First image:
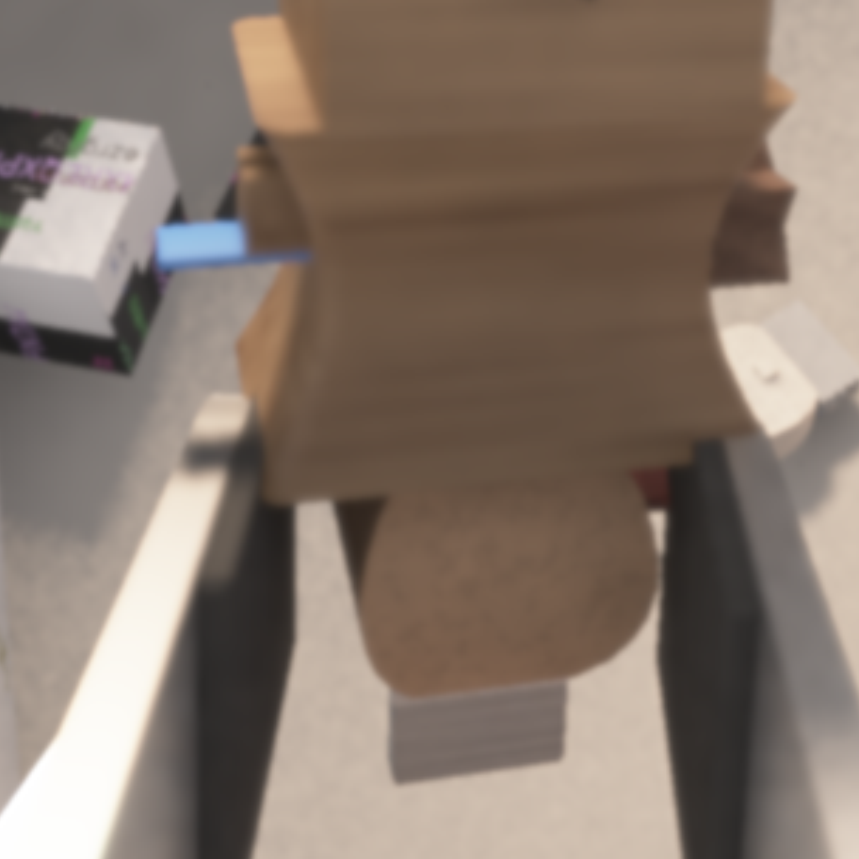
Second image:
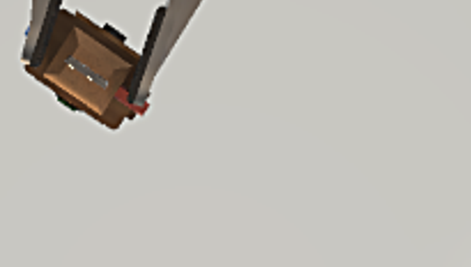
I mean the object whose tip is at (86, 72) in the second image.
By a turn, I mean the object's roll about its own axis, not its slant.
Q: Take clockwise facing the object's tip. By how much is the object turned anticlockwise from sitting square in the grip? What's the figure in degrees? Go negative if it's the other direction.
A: -14.0
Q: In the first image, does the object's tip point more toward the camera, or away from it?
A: away
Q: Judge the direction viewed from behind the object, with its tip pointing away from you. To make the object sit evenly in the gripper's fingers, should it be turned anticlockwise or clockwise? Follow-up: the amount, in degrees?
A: clockwise, 14.0°
